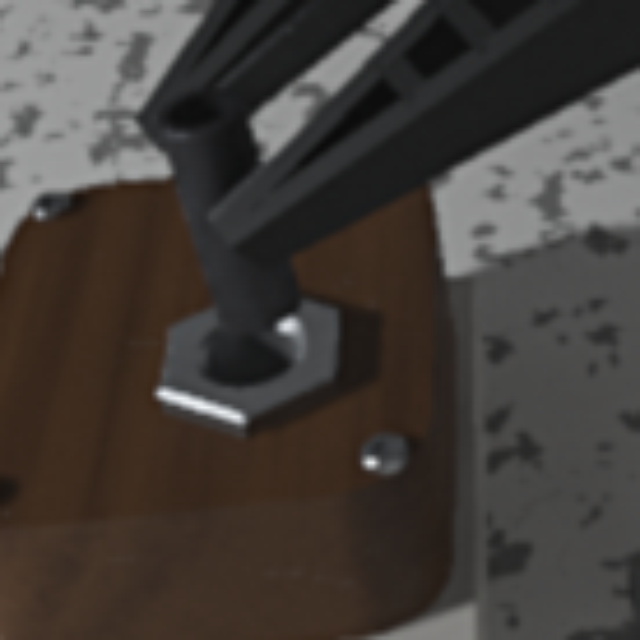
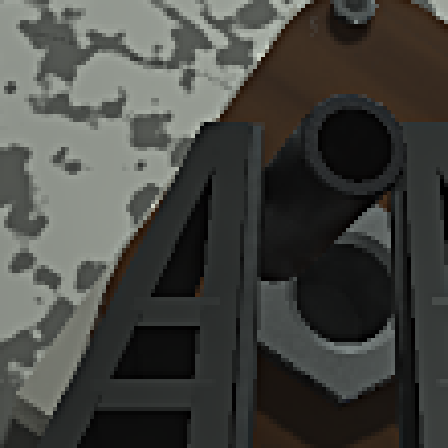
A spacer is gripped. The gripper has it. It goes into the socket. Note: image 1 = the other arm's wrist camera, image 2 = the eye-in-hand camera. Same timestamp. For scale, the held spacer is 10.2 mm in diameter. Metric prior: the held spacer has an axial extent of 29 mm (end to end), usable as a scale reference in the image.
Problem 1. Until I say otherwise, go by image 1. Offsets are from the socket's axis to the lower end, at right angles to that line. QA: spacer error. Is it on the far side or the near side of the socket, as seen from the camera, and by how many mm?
Near side, 12 mm

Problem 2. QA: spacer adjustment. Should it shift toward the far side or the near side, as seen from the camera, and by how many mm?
Far side, 12 mm

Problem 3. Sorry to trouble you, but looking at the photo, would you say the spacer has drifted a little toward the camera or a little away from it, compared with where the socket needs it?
toward

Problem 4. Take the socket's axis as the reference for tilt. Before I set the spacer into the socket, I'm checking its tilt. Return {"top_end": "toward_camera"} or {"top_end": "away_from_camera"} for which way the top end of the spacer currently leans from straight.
{"top_end": "away_from_camera"}

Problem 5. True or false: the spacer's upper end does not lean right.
true

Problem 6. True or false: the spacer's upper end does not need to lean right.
false

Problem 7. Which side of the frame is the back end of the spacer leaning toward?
Left

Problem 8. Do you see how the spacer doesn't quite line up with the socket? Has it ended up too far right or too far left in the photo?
It's ended up too far right.

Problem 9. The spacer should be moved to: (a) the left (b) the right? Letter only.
a
